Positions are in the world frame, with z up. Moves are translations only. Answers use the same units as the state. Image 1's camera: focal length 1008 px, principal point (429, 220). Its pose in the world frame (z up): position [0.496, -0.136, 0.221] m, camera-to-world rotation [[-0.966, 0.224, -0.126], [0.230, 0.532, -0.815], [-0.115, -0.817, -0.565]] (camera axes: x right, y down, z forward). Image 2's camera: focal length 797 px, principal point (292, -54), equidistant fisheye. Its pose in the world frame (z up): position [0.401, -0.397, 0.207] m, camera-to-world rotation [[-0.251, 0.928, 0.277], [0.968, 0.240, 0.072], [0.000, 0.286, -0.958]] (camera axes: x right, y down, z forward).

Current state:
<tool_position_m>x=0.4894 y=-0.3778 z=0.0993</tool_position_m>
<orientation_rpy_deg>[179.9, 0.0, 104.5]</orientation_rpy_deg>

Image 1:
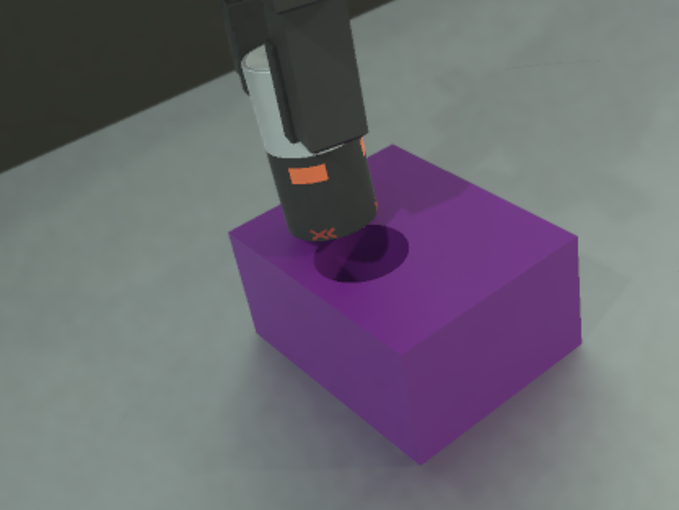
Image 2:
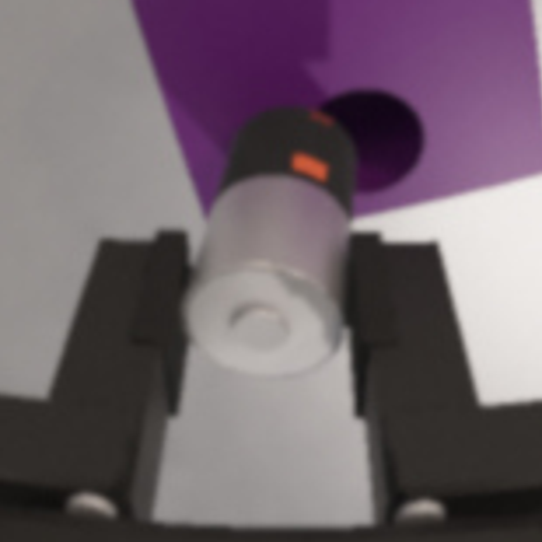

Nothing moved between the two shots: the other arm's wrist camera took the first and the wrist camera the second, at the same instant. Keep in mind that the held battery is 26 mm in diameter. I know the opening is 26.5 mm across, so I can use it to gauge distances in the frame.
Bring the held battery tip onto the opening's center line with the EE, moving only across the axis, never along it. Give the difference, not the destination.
x=-0.0050 y=0.0141 z=0.0000
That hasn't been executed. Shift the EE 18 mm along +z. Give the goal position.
x=0.4894 y=-0.3778 z=0.1173
